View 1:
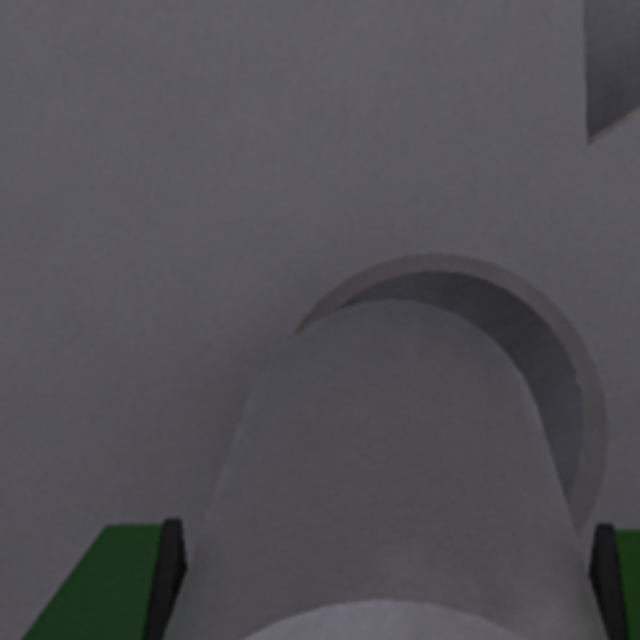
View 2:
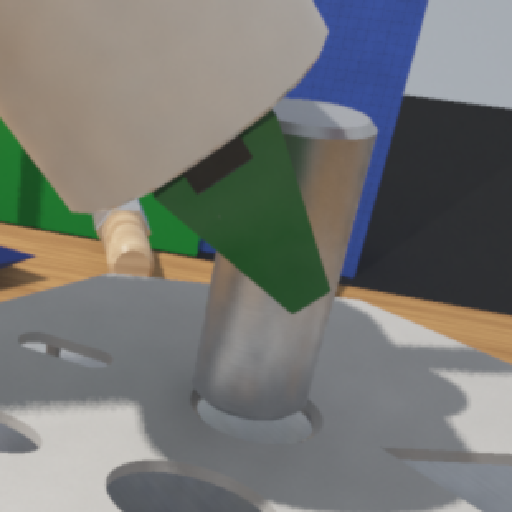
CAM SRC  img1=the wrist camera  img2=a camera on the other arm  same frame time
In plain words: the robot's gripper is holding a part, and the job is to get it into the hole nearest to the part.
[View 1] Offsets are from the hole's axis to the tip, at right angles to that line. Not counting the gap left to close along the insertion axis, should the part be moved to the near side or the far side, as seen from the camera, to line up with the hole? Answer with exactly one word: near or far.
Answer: near
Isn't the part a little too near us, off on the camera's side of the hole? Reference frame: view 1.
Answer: No
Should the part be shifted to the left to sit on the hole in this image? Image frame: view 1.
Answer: No
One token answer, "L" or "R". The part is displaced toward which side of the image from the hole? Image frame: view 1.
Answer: L
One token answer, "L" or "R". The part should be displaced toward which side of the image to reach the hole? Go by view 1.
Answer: R
